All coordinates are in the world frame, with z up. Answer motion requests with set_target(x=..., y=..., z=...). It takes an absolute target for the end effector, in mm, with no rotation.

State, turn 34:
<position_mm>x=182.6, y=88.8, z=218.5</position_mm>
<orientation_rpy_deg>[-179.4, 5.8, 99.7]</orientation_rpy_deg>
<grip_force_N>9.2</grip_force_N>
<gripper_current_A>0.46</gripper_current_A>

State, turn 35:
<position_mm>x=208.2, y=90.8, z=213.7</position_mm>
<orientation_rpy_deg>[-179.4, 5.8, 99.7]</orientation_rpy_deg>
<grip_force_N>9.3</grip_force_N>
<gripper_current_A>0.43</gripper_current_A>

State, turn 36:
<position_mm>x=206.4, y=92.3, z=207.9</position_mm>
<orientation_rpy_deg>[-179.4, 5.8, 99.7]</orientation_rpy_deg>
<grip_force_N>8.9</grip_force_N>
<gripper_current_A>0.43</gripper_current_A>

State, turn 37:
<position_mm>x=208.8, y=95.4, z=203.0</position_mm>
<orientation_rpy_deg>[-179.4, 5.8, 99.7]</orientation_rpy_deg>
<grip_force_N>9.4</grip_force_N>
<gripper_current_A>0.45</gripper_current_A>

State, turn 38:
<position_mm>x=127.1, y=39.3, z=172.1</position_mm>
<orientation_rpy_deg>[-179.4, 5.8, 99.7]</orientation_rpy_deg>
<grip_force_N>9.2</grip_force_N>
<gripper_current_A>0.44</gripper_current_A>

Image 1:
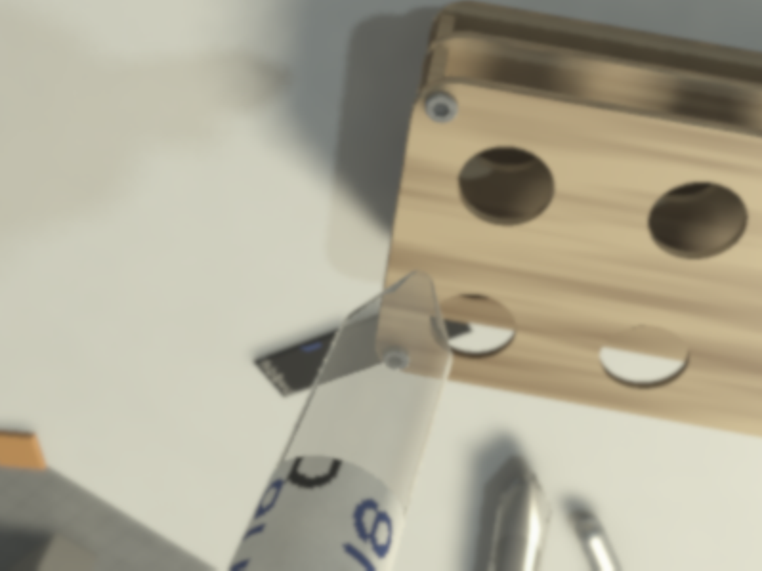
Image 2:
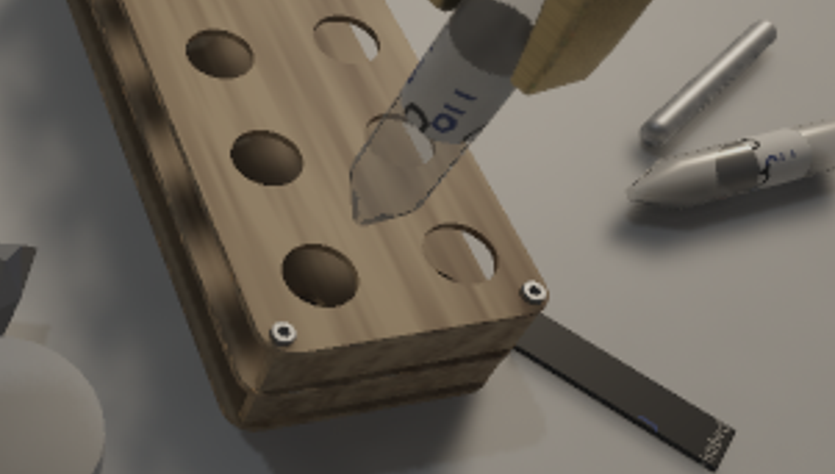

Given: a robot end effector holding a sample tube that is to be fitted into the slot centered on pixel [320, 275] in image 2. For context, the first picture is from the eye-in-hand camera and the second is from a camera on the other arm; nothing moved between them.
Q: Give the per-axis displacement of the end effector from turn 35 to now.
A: x=-81.1, y=-51.5, z=-41.6
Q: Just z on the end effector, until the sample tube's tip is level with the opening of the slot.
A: set_target(x=127.1, y=39.3, z=130.7)
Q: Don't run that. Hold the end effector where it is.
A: set_target(x=127.1, y=39.3, z=172.1)
